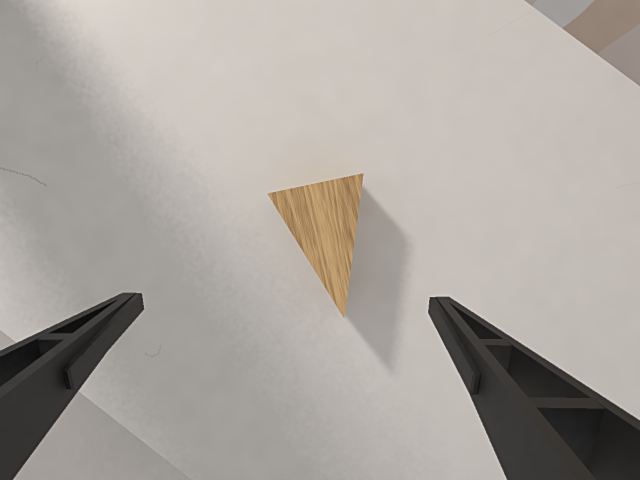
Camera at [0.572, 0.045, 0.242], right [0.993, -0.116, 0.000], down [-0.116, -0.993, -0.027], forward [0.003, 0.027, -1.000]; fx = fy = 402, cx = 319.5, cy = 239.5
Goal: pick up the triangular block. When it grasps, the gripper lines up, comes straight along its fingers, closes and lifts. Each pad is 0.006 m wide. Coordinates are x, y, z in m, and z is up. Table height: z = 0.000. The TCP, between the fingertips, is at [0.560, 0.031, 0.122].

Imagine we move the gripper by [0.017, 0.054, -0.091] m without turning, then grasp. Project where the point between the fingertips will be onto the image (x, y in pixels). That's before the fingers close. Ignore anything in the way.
[320, 174]

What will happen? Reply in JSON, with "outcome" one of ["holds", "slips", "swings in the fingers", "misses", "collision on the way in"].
{"outcome": "misses"}
